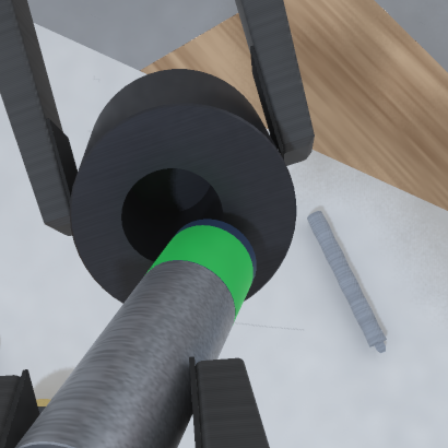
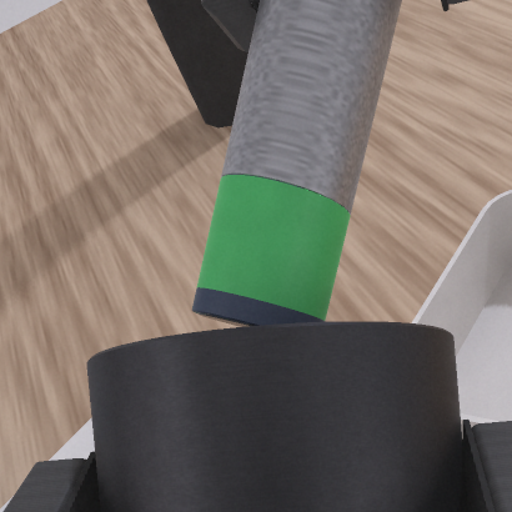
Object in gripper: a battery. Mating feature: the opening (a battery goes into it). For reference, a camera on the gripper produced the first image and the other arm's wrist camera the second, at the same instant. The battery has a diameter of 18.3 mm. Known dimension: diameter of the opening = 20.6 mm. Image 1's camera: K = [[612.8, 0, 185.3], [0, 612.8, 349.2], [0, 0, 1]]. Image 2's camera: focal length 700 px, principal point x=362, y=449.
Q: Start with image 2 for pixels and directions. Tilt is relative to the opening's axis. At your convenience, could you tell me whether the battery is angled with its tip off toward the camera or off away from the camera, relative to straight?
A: Away

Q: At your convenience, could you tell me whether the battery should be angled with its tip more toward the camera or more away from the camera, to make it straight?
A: Toward

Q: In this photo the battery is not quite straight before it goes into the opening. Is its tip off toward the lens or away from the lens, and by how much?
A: Away from the lens, 7°

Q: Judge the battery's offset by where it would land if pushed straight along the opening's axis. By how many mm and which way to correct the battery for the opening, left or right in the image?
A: 4.1 mm right

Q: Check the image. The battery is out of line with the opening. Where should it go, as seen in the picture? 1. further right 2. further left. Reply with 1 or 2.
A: 1

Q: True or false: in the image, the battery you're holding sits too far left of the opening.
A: True

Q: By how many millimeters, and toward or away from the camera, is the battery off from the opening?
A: 10.0 mm away from the camera.

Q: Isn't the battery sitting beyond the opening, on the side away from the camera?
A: Yes

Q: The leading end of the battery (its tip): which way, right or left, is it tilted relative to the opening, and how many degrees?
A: Left, 18°

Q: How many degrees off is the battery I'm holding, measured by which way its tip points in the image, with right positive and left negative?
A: -18°

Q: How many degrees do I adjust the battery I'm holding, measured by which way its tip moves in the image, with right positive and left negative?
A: 18°
